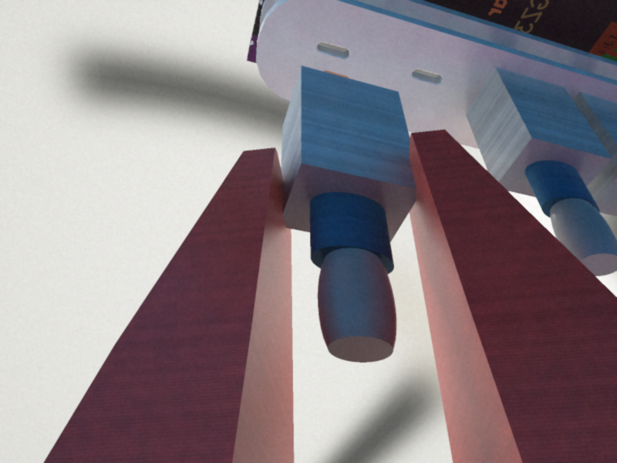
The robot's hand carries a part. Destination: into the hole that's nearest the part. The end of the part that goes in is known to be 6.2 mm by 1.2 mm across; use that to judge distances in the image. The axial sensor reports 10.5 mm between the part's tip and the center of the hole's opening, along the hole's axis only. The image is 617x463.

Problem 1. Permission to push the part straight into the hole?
Yes. It's lined up and straight, so slide it straight in.
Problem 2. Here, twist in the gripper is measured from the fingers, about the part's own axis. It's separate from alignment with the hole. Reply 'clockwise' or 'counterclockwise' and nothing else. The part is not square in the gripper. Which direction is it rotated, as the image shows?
clockwise
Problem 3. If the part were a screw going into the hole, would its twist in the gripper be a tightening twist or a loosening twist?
It would be a tightening twist of 24 degrees.
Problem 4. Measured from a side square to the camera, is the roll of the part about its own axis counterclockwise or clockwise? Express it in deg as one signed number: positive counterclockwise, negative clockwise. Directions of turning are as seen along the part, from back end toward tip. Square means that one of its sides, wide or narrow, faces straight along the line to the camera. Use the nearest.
-23
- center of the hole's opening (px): (333, 50)
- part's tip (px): (335, 75)
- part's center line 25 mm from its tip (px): (343, 155)
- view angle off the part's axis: 30°
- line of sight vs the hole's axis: 27°
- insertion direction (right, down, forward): [-0.01, -0.73, 0.68]
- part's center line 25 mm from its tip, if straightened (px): (343, 155)
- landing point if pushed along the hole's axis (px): (333, 49)
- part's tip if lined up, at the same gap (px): (335, 76)
